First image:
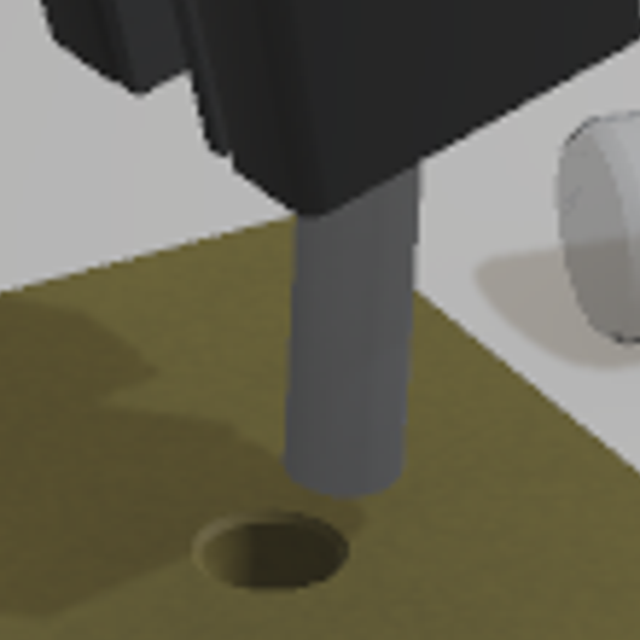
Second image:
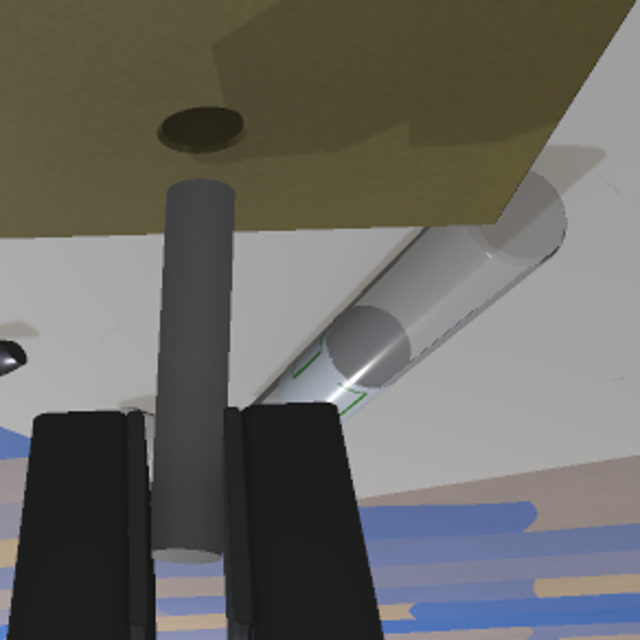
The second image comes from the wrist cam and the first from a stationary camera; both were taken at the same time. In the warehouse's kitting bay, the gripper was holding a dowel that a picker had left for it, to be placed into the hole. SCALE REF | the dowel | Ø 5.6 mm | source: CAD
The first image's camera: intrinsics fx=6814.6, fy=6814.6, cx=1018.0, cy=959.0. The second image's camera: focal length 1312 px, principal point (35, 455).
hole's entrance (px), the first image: (270, 550)
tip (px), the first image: (343, 463)
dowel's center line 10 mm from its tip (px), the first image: (353, 281)
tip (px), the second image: (200, 194)
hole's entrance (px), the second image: (203, 130)
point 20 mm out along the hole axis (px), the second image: (213, 370)
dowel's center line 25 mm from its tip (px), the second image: (187, 493)
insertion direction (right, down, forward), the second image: [0.00, -0.96, 0.27]
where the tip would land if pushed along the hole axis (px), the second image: (199, 154)
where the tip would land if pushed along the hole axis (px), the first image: (342, 530)
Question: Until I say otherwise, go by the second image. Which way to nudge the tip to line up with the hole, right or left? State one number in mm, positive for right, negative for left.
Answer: 0
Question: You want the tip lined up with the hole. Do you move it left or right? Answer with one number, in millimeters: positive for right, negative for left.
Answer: 0
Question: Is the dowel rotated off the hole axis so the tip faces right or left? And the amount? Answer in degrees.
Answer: right, 4°
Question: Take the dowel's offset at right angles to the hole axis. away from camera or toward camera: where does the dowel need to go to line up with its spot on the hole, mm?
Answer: toward camera, 4 mm
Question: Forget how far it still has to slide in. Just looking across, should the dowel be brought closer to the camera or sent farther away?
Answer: closer
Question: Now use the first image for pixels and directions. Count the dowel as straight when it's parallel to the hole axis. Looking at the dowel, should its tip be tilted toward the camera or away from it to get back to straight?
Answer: toward
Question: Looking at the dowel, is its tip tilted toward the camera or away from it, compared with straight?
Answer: away
